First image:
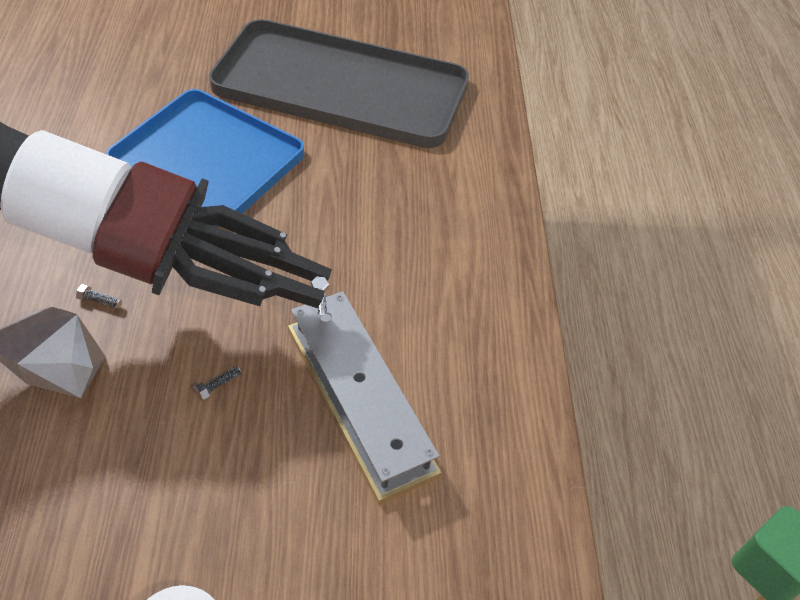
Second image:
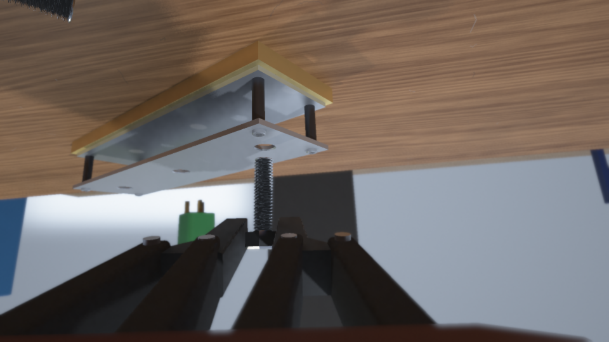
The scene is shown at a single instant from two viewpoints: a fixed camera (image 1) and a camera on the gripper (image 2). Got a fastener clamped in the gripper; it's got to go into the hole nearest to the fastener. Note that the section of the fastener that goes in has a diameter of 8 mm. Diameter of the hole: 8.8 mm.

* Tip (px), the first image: (322, 311)
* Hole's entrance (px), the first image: (325, 316)
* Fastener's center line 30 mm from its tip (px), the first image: (320, 288)
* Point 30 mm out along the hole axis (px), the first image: (325, 293)
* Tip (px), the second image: (263, 159)
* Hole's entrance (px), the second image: (264, 147)
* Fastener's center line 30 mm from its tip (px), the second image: (262, 231)
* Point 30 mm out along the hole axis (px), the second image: (265, 216)
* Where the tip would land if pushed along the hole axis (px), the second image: (263, 145)
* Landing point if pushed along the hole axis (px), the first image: (322, 316)
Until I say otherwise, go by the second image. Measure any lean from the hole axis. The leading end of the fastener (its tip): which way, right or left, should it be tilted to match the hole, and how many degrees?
Left, 1.6°
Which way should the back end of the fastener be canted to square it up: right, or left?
It should be canted right.
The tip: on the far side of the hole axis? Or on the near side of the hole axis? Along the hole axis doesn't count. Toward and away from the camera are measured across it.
Near side
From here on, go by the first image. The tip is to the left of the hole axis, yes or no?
Yes
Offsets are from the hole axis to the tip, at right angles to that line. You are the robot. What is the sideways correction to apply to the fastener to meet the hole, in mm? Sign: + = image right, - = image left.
+2.8 mm
